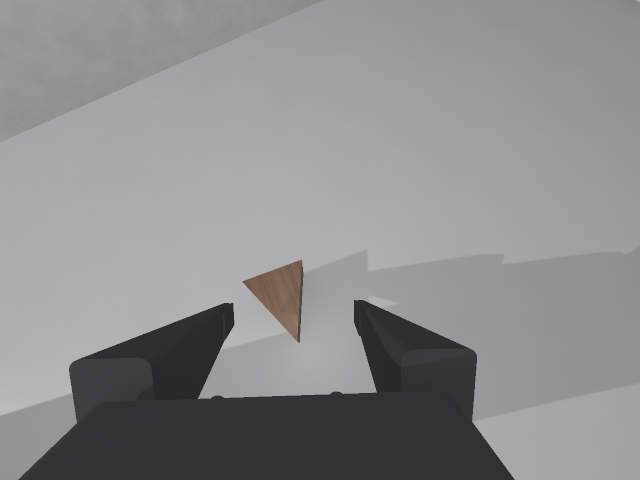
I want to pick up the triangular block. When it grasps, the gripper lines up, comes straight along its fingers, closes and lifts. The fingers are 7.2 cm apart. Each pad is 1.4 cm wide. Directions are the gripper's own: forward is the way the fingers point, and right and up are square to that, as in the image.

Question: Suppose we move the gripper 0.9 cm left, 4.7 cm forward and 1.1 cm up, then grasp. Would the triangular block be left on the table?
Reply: No.

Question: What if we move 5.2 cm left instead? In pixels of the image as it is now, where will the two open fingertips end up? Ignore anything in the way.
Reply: (145, 315) and (268, 313)

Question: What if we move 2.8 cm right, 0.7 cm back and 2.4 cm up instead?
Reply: (278, 276) and (405, 274)

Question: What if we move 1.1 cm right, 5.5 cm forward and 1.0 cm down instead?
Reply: (267, 297) and (356, 295)

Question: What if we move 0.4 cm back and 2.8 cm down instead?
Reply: (234, 361) and (354, 357)

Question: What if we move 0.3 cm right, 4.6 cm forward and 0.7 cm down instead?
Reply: (254, 298) and (348, 296)

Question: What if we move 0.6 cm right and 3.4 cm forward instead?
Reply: (255, 294) and (354, 292)

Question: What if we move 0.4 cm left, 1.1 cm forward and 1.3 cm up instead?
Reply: (230, 287) and (344, 285)
